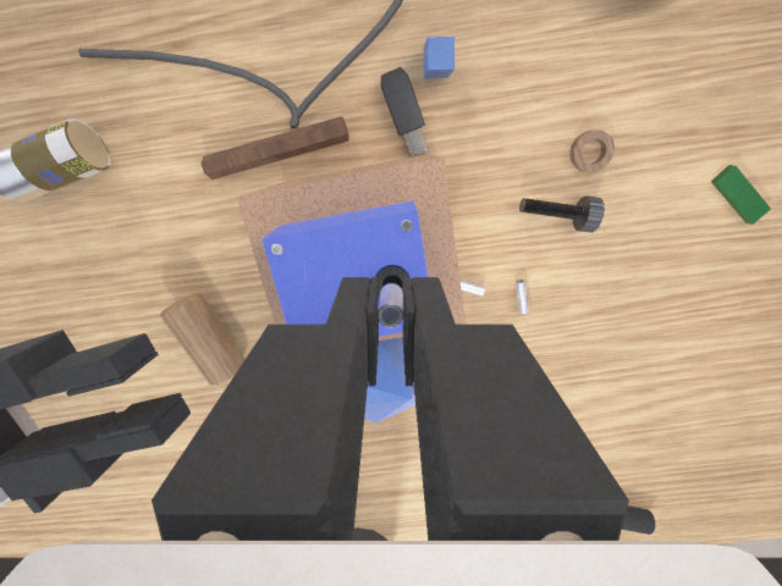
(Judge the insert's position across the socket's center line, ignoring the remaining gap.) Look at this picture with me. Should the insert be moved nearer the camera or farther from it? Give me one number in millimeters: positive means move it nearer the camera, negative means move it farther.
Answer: -4 mm
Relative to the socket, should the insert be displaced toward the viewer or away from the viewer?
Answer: Away from the viewer
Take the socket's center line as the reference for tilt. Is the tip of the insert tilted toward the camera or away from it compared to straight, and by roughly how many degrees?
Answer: Away from the camera, 3°
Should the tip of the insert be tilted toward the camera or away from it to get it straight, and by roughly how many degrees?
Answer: Toward the camera, 3°
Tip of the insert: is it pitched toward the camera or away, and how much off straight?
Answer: Away, 3°
